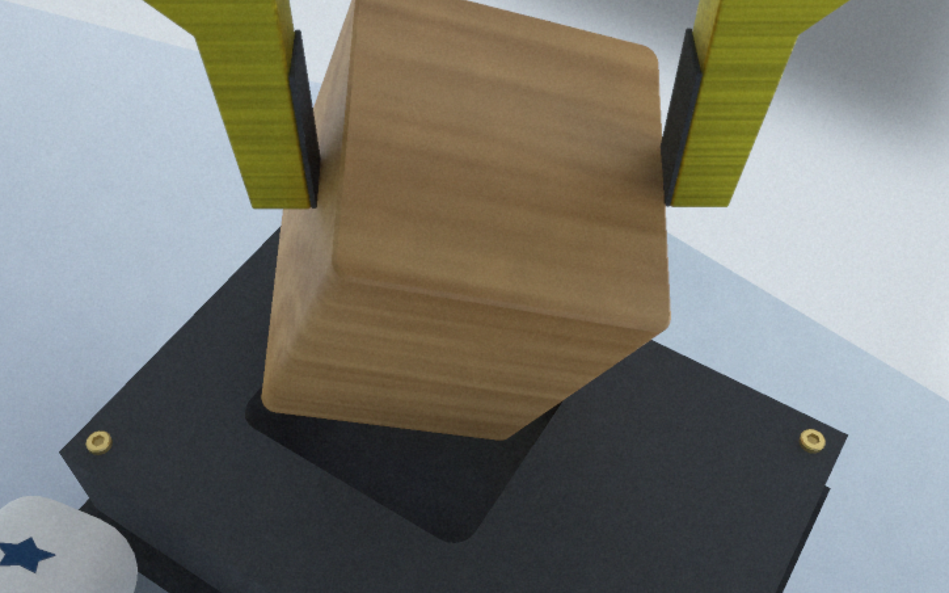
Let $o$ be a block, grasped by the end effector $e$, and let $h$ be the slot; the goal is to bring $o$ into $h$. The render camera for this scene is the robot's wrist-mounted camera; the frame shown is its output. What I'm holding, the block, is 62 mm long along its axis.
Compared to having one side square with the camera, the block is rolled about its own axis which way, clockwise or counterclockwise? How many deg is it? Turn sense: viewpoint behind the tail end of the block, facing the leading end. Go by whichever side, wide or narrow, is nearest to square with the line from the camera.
counterclockwise, 30°
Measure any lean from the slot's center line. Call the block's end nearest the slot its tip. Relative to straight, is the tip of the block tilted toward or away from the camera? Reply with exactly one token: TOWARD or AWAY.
AWAY
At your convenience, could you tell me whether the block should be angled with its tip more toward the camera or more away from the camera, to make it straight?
Toward
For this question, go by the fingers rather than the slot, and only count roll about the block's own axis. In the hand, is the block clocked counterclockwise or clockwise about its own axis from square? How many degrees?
clockwise, 2°
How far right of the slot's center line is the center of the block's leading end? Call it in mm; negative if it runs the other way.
-3.6
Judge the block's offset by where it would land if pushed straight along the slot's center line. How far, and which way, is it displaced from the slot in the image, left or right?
3.6 mm left
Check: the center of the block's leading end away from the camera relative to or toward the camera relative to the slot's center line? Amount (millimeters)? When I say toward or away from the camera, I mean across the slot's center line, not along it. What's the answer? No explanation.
away, 9.2 mm
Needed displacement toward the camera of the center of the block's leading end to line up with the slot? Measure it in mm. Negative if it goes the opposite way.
9.2
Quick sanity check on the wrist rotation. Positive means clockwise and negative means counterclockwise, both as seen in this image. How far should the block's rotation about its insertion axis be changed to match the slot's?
33°
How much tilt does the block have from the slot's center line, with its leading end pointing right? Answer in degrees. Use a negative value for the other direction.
-17
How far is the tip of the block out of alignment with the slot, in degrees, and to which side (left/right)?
17 degrees, left
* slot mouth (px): (420, 381)
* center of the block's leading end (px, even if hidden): (397, 307)
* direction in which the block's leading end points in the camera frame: [-0.32, 0.35, 0.88]
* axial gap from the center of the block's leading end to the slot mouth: 13.0 mm
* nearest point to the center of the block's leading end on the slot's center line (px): (418, 345)
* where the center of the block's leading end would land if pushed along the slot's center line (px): (400, 345)
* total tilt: 23°
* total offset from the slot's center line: 9.9 mm
